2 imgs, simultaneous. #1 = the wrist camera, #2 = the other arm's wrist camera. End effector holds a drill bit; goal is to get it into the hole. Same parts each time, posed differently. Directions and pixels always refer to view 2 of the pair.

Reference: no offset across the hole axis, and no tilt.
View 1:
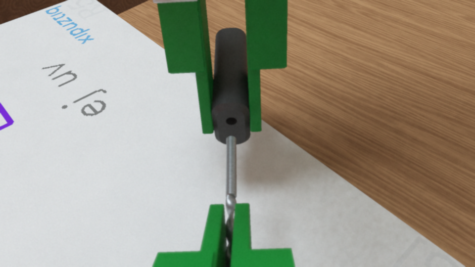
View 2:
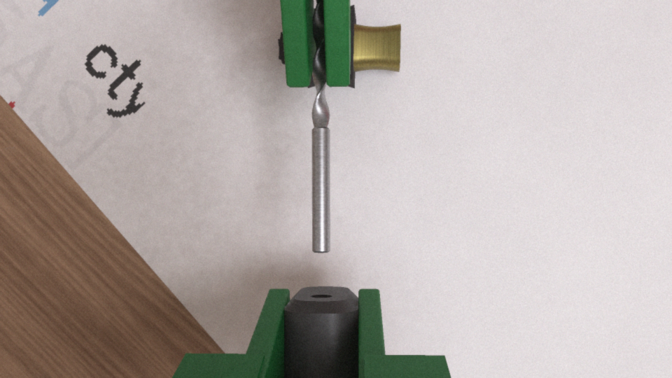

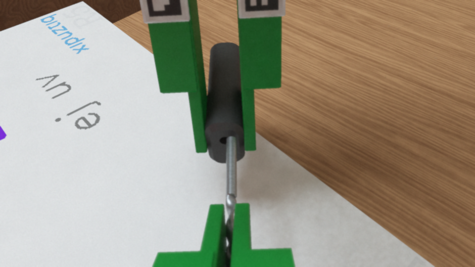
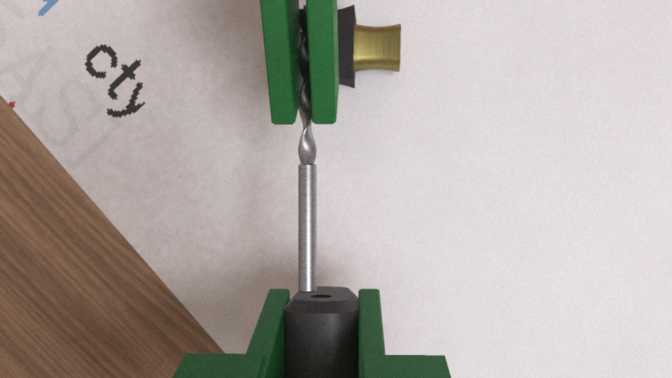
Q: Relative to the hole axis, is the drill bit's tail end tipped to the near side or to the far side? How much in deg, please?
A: 0°
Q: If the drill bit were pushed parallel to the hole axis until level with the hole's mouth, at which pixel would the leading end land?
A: (307, 298)
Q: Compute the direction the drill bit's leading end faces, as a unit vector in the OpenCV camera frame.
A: [0.00, 1.00, -0.03]

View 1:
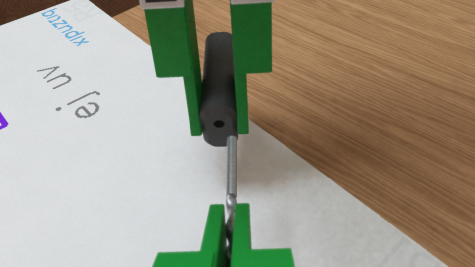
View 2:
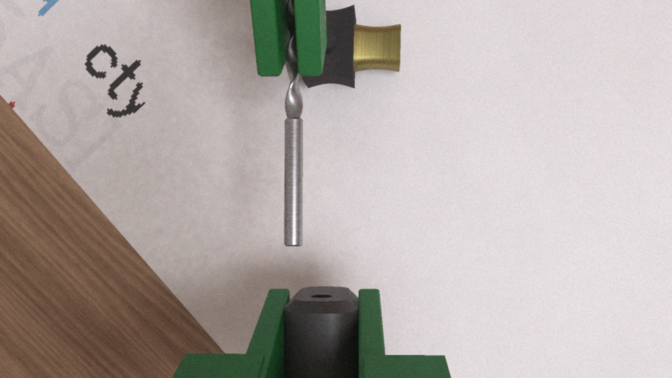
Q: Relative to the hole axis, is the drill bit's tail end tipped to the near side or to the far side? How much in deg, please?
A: 0°
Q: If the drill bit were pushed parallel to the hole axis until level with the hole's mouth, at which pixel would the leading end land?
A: (293, 298)
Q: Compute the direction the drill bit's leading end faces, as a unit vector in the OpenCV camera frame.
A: [0.00, 1.00, -0.04]
